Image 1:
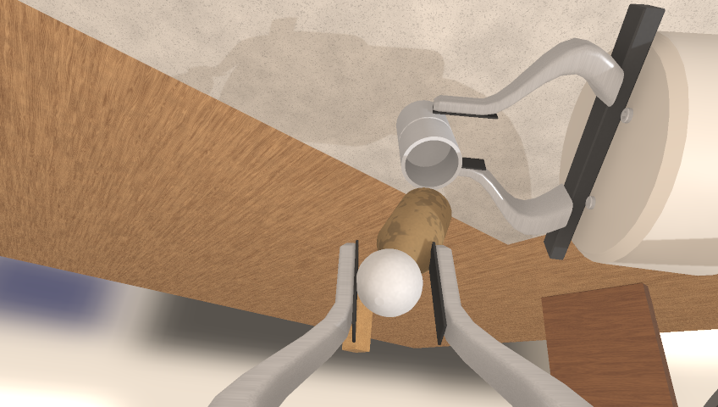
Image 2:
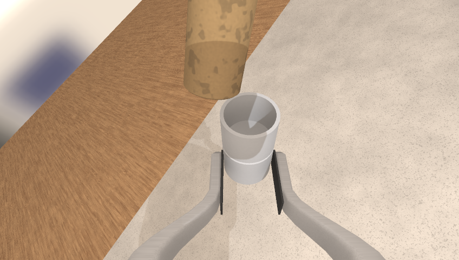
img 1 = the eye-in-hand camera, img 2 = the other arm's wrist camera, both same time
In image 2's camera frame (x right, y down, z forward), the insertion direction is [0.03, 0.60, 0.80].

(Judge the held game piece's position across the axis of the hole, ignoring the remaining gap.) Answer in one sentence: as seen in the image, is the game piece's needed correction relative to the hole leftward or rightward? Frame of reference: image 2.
Its needed correction is rightward.
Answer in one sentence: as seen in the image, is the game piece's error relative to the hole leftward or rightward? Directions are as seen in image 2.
Its error is leftward.
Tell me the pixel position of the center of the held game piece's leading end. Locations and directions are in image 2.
(212, 86)
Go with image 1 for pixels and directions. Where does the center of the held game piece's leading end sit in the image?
(425, 212)
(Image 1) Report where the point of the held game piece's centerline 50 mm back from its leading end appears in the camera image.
(381, 297)
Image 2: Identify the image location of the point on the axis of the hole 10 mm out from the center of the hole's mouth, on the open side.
(251, 92)
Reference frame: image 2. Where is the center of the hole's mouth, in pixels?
(249, 113)
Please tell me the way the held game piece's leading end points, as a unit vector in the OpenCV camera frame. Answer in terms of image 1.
[0.34, -0.36, 0.87]
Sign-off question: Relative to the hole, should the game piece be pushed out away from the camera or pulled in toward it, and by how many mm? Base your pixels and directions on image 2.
In toward the camera, 2.0 mm
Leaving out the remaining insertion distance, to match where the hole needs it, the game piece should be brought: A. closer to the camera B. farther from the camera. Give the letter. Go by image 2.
A
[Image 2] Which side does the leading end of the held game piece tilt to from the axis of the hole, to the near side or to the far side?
Near side
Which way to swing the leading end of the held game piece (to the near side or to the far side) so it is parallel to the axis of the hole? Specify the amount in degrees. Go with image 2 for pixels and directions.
Far side, 19°
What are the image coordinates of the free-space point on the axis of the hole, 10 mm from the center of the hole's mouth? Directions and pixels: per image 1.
(435, 179)
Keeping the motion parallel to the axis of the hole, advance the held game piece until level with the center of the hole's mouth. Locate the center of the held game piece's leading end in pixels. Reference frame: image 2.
(214, 110)
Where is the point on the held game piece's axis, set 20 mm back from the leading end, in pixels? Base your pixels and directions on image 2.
(220, 18)
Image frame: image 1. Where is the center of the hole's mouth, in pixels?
(431, 164)
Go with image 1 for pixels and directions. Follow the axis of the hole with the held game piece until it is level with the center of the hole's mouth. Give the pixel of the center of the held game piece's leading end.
(421, 194)
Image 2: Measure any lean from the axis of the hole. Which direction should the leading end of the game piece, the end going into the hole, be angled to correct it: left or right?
right
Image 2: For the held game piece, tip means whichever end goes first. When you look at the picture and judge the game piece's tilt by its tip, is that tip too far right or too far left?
The tip is too far left.
